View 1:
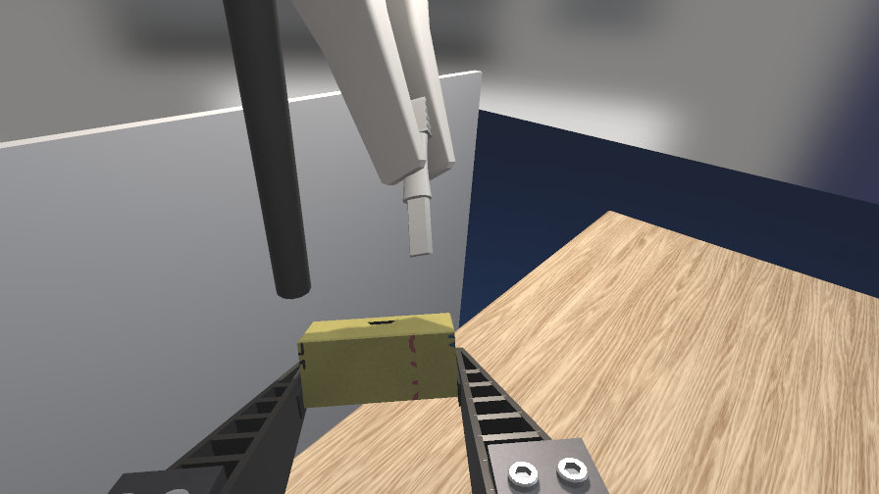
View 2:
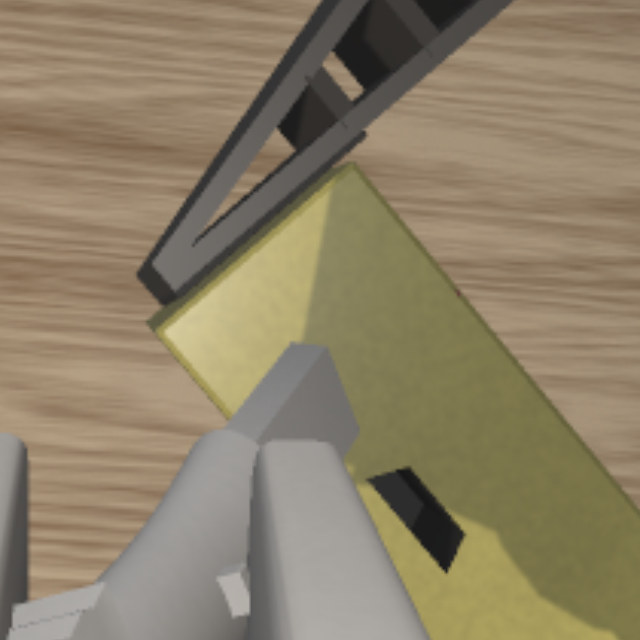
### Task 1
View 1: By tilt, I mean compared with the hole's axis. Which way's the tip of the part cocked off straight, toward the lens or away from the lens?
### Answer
Toward
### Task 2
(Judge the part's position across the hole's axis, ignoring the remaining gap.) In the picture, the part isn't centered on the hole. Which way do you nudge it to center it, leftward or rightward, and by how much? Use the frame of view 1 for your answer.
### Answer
Leftward, 12.6 mm
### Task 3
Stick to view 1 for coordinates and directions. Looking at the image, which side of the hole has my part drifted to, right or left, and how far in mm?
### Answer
Right, 12.6 mm
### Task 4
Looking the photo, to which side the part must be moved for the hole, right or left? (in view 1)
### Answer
Left
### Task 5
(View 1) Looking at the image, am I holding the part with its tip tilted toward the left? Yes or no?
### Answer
Yes
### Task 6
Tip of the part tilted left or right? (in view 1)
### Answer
Left
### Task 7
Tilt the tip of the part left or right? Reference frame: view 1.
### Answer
Right
